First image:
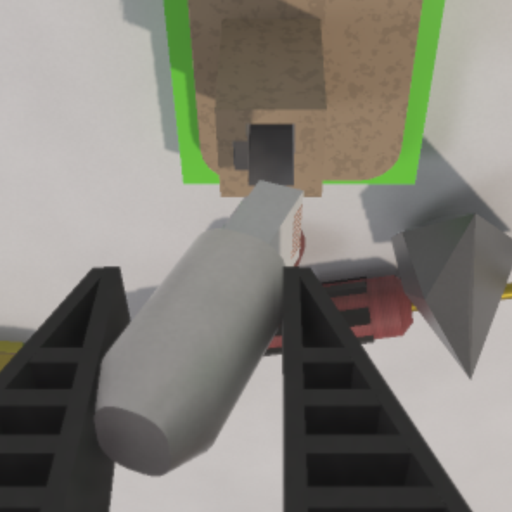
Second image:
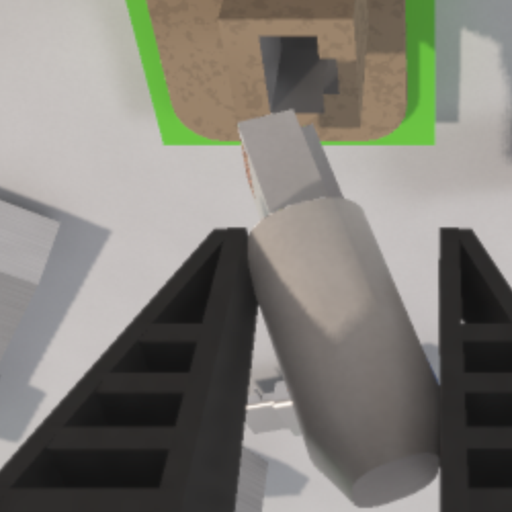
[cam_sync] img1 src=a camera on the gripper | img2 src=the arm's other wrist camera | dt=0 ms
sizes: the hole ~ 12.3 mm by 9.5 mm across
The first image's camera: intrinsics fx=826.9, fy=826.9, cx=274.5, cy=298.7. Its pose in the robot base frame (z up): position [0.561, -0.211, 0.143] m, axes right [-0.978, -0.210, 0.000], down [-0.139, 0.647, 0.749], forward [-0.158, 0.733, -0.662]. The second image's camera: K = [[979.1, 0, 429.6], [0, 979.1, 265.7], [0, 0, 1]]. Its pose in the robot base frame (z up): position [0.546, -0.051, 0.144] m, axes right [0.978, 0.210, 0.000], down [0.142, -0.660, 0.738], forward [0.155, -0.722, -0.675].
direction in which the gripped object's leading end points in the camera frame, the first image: [0.36, -0.60, 0.72]
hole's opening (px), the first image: [270, 155]
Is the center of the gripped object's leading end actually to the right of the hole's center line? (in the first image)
yes
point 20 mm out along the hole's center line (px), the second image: [276, 180]
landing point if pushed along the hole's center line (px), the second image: [281, 76]
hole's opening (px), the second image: [292, 76]
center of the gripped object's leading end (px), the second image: [269, 147]
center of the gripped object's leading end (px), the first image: [280, 218]
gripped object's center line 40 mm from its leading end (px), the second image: [379, 436]
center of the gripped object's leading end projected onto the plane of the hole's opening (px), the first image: [280, 156]
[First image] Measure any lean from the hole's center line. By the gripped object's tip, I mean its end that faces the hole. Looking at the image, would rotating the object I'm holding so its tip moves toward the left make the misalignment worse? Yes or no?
No
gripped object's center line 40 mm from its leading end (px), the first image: [153, 409]
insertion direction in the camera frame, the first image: [0.00, -0.75, 0.66]
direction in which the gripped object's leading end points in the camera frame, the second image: [-0.36, -0.78, 0.52]
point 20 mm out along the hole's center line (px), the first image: [270, 246]
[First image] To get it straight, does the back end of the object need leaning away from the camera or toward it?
Away from the camera
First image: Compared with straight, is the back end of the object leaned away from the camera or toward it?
Toward the camera
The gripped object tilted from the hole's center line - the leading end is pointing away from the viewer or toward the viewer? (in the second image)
toward
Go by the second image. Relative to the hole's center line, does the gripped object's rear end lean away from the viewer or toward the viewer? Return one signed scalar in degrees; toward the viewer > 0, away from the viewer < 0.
-3
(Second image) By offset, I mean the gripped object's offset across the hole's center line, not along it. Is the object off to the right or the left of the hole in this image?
The left
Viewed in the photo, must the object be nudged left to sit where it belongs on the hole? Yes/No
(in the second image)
No
